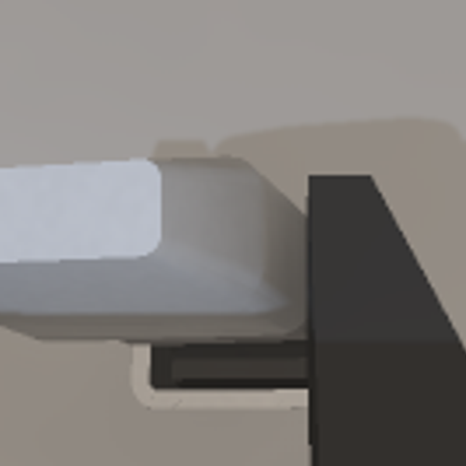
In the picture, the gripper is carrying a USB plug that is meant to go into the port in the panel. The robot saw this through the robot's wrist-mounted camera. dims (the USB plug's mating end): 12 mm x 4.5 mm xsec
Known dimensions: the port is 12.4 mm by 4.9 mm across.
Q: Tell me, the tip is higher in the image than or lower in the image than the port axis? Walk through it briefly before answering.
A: Tip at (223, 307), port at (242, 353)
Gap along the axis ≈ 10.3 mm
Pushed straight in, it lands at (238, 336)
Its miss has a component of 17.2 px up in the image
Scale that way ≈ 14.72 px/mm
Offset = 17.2 / 14.72 = 1.2 mm
Answer: Higher

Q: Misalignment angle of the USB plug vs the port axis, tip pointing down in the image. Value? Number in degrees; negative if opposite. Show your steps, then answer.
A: Tip at (223, 307)
20 mm back along its center line: (120, 248)
If it were straight, that would be at (182, 230)
The difference has a component of 15.7 px down in the image
At about 19.38 px/mm, that's 15.7 / 19.38 = 0.8 mm
Its top leans asin(0.8 / 20) = 2° that way, so its tip points up in the image
Answer: -2

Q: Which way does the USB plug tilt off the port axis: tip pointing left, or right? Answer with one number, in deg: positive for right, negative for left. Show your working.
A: Tip at (223, 307)
20 mm back along its center line: (120, 248)
If it were straight, that would be at (182, 230)
The difference has a component of 62.6 px left
At about 19.75 px/mm, that's 62.6 / 19.75 = 3.2 mm
Its top leans asin(3.2 / 20) = 9° that way, so its tip points right
Answer: 9
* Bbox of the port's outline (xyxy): [149, 315, 336, 390]
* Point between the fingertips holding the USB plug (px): (135, 236)
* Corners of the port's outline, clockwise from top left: (150, 318), (335, 315), (336, 389), (149, 390)
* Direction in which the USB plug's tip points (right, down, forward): [0.27, 0.28, 0.92]
